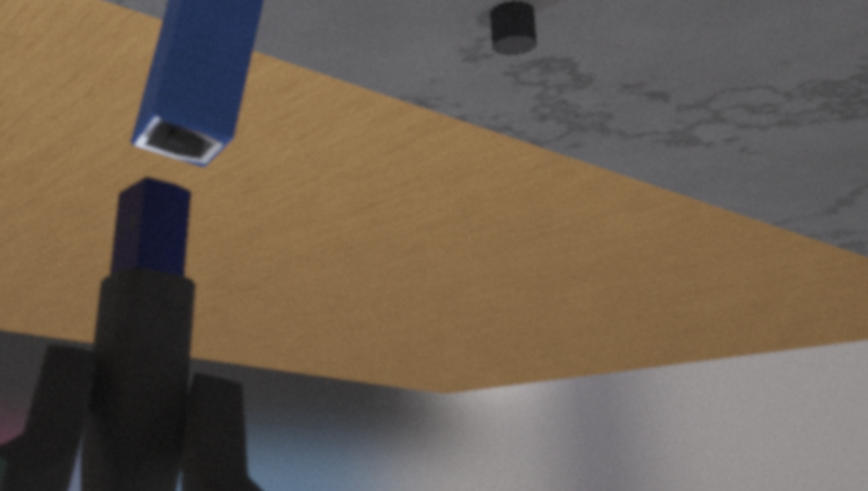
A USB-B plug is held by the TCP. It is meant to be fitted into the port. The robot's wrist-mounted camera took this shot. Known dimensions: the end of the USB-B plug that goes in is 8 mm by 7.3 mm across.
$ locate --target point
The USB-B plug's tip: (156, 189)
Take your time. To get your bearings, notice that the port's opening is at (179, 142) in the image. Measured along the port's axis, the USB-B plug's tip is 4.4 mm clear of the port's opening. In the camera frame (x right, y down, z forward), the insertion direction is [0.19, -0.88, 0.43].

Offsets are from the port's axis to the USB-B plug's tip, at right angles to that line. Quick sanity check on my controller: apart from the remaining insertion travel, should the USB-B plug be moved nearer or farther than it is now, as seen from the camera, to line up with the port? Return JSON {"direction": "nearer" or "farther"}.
{"direction": "nearer"}

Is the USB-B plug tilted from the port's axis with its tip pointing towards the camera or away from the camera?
Towards

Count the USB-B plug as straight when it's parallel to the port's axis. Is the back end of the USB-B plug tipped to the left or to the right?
right

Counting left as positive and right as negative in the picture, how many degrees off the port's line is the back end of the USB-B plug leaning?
-8°

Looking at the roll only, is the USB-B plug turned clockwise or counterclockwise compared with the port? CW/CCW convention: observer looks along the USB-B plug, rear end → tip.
Clockwise

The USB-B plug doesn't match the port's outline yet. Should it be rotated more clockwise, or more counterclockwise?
It should be rotated more counterclockwise.
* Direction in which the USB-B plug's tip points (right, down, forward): [0.06, -0.92, 0.38]
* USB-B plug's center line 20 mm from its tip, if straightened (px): (119, 339)
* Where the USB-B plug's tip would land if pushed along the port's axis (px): (164, 158)
